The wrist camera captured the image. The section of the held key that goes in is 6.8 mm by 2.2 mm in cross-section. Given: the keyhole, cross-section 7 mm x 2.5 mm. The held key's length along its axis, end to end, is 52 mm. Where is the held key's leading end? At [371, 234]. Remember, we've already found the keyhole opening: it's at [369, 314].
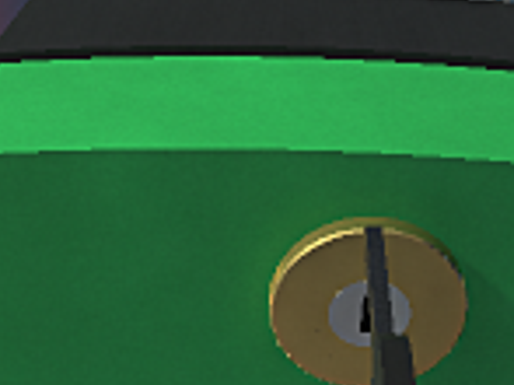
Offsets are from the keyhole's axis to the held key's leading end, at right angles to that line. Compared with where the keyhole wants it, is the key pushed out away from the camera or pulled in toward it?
Pulled in
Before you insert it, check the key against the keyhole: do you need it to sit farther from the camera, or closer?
Farther
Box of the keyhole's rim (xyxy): [359, 295, 379, 332]
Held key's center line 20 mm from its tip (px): [380, 323]
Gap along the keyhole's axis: 0.3 cm
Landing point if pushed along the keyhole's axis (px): [370, 222]
